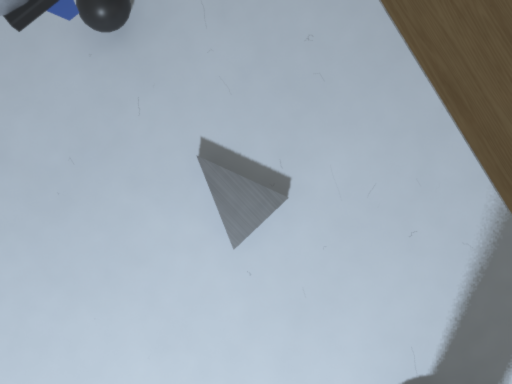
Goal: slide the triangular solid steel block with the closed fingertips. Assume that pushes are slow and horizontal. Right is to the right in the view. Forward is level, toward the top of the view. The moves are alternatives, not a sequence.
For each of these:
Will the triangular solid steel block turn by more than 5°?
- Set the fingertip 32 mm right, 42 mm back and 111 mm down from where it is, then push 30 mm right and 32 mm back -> No.
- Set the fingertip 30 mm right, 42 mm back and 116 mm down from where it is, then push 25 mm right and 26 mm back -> No.
